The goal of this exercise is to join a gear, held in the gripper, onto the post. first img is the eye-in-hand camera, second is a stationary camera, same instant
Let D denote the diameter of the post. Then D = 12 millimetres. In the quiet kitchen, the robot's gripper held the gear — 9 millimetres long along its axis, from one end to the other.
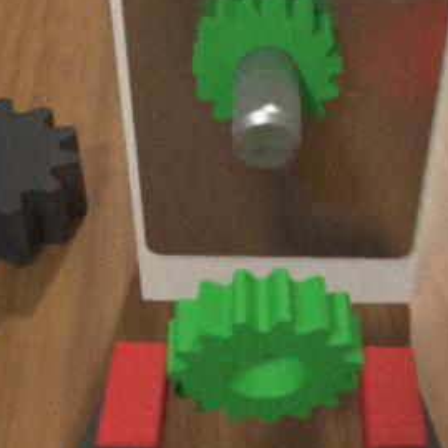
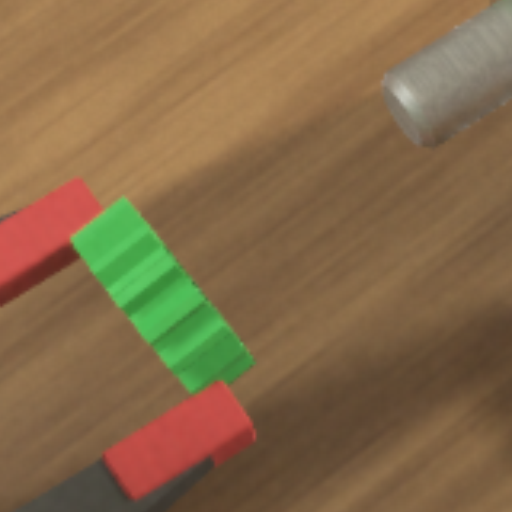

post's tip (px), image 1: (266, 145)
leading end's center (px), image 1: (264, 324)
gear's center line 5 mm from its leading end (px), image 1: (265, 353)
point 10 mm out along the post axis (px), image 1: (266, 180)
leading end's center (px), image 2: (190, 279)
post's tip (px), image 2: (401, 115)
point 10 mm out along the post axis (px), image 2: (338, 155)
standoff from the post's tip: 34.4 mm
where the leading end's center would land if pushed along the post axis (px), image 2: (404, 143)
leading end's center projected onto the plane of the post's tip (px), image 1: (265, 185)

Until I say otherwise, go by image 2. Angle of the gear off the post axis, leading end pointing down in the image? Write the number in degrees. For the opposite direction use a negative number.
-6

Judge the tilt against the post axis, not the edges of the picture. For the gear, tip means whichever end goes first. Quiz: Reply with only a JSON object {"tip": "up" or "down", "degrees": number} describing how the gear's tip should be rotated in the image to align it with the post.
{"tip": "down", "degrees": 6}

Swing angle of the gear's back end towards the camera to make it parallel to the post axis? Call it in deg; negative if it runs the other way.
8

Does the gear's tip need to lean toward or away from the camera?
It needs to lean away from the camera.

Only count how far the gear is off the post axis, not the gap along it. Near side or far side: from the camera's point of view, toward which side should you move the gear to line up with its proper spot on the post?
Near side

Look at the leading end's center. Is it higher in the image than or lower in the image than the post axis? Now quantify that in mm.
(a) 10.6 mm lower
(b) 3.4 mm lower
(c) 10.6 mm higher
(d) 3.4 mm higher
b

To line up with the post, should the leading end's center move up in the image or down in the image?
up
